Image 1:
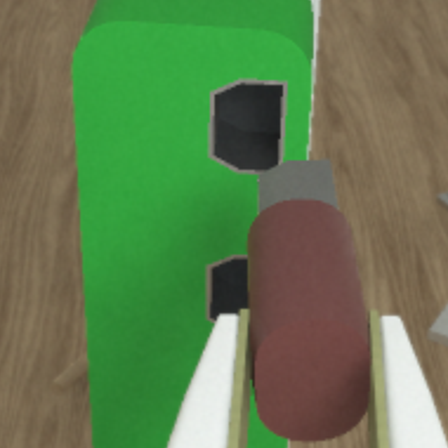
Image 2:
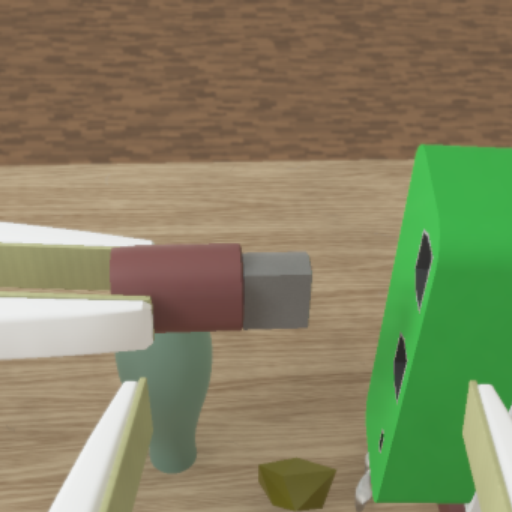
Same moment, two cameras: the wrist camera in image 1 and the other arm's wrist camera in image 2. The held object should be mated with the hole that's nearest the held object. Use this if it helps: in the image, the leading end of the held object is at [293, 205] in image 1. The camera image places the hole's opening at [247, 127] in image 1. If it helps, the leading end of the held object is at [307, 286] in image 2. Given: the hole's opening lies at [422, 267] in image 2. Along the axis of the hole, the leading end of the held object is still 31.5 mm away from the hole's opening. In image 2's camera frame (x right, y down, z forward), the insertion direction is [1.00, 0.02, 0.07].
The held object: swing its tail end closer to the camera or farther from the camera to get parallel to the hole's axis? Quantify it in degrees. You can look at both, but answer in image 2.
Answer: Farther, 3 degrees

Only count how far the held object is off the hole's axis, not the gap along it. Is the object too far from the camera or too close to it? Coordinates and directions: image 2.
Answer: Too close to the camera, by 8 mm.

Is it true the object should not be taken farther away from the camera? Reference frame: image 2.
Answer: No

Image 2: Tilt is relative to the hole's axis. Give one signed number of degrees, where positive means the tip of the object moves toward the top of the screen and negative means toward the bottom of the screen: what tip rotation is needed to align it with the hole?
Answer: -3

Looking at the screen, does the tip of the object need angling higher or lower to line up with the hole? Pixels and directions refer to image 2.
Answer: Lower

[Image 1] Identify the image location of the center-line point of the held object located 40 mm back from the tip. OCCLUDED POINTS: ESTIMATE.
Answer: [308, 344]

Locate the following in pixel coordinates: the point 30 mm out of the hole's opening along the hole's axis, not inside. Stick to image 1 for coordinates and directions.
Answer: [238, 203]

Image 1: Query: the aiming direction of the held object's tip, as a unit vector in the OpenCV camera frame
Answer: [-0.06, -0.57, 0.82]

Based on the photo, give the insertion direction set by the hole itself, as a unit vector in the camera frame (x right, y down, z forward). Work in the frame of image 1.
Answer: [0.01, -0.56, 0.83]

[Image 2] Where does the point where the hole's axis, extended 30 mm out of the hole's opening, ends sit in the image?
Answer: [312, 264]

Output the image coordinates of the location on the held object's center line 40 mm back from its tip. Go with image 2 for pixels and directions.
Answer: [151, 289]

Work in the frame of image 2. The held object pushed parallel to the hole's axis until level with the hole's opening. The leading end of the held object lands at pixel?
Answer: [427, 289]

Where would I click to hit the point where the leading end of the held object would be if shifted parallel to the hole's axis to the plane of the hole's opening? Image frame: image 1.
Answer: [296, 124]

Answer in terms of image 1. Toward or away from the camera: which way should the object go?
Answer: Away from the camera

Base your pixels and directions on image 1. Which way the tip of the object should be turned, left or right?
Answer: It should be turned to the right.
